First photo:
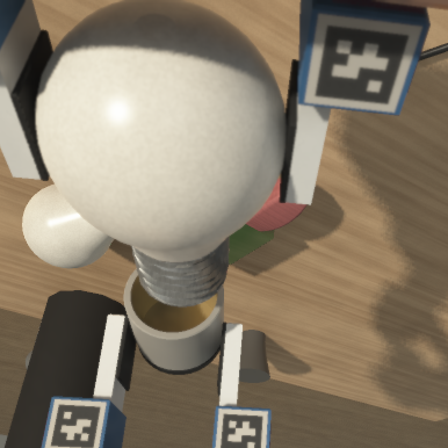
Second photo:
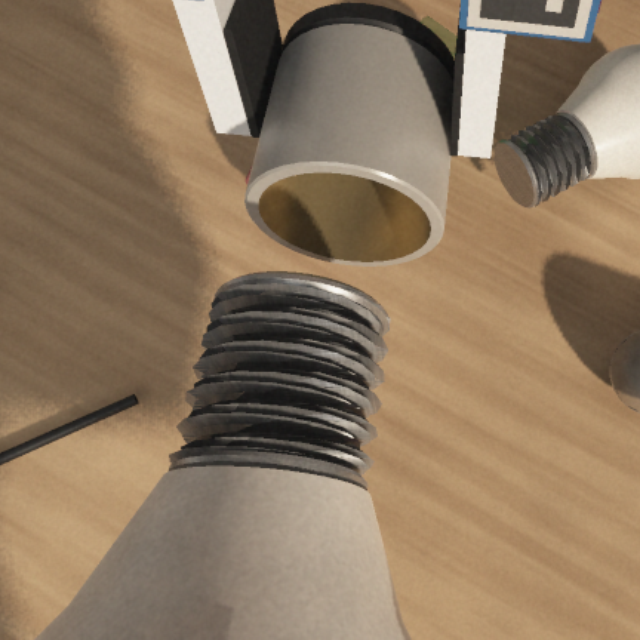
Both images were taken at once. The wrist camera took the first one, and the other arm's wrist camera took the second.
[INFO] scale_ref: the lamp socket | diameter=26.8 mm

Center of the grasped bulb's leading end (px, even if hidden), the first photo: [184, 269]
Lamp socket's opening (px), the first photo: [174, 293]
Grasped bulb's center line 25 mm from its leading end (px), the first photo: [178, 219]
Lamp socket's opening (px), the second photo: [346, 222]
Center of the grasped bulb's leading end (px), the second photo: [305, 308]
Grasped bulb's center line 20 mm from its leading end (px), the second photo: [278, 443]
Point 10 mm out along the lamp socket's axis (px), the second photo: [336, 278]
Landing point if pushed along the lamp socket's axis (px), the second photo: [321, 220]
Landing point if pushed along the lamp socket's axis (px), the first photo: [186, 294]
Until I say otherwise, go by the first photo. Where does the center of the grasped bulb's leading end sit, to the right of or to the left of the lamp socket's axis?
Right
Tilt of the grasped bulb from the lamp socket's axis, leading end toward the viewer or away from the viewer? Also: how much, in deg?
Away, 1 degree
